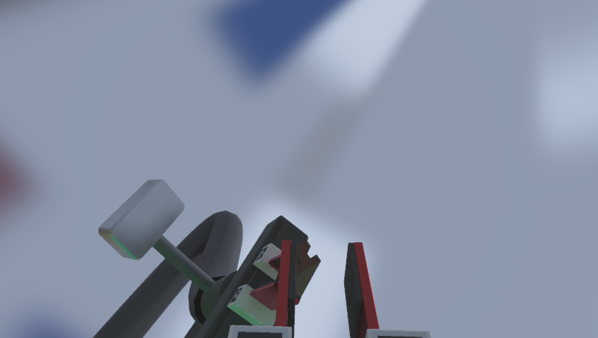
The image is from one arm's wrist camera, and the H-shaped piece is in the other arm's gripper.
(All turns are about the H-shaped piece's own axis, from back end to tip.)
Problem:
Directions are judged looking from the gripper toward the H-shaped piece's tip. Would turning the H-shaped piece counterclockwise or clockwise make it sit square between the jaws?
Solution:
Clockwise

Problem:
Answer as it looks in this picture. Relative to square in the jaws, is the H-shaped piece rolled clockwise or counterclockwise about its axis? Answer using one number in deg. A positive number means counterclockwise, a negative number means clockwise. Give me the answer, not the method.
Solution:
-30
